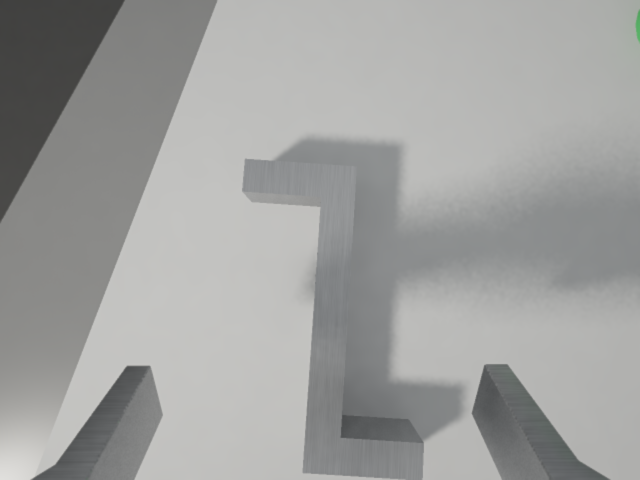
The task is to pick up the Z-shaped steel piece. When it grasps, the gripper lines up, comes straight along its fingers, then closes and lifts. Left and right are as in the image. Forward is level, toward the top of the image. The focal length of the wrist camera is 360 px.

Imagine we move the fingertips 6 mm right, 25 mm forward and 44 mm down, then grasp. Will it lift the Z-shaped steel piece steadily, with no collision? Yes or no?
Yes

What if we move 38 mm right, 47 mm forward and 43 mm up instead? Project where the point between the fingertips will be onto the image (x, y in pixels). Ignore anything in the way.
[487, 239]

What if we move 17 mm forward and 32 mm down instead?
[317, 325]

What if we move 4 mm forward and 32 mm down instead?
[317, 356]

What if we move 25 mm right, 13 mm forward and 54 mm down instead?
[368, 327]

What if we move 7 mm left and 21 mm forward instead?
[298, 327]

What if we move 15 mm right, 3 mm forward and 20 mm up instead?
[372, 404]

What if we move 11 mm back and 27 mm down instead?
[317, 398]
